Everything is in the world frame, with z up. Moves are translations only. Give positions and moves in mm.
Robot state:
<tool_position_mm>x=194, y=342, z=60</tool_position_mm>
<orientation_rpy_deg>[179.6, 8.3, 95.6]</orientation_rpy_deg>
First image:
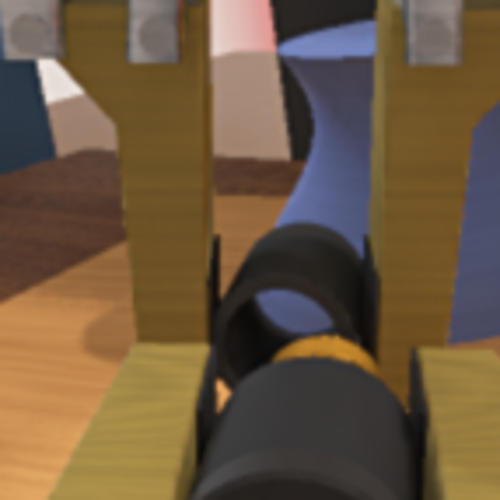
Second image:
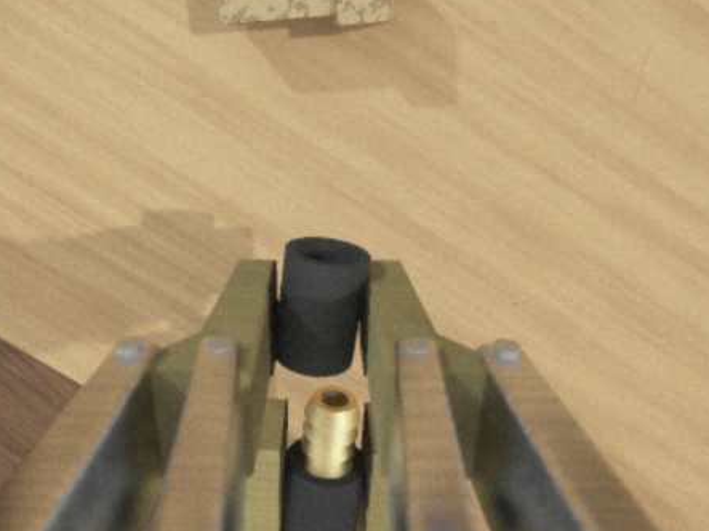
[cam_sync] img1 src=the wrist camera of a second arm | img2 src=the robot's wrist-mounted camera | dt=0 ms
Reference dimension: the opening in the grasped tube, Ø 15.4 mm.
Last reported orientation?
[179.6, 8.3, 95.6]
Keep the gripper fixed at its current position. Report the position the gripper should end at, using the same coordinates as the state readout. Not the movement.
x=194, y=342, z=60
